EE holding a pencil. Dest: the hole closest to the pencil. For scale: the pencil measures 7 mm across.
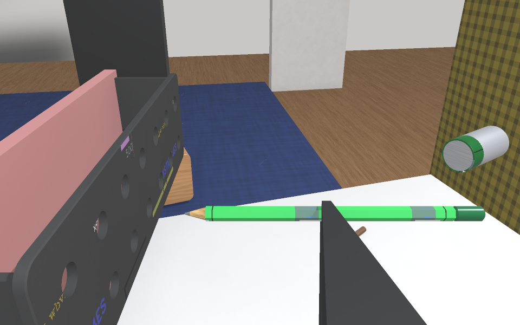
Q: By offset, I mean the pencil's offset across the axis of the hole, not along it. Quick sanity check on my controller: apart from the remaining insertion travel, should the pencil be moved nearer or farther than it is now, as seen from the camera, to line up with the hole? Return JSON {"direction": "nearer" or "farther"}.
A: {"direction": "farther"}

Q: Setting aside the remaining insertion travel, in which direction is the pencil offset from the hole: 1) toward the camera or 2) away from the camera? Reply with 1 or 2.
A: 1

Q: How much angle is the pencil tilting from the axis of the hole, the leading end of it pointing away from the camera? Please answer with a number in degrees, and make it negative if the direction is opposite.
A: 0
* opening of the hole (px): (149, 207)
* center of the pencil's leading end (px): (184, 213)
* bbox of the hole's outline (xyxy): [146, 197, 152, 217]
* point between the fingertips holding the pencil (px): (324, 210)
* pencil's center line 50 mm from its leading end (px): (292, 213)
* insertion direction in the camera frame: [-1.00, 0.00, 0.00]
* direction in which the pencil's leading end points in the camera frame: [-1.00, 0.00, 0.00]
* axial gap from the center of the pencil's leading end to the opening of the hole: 18 mm
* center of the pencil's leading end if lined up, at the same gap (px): (187, 207)
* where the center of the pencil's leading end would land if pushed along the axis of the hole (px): (146, 213)
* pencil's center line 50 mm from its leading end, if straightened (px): (292, 213)
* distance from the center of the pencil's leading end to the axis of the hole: 6 mm
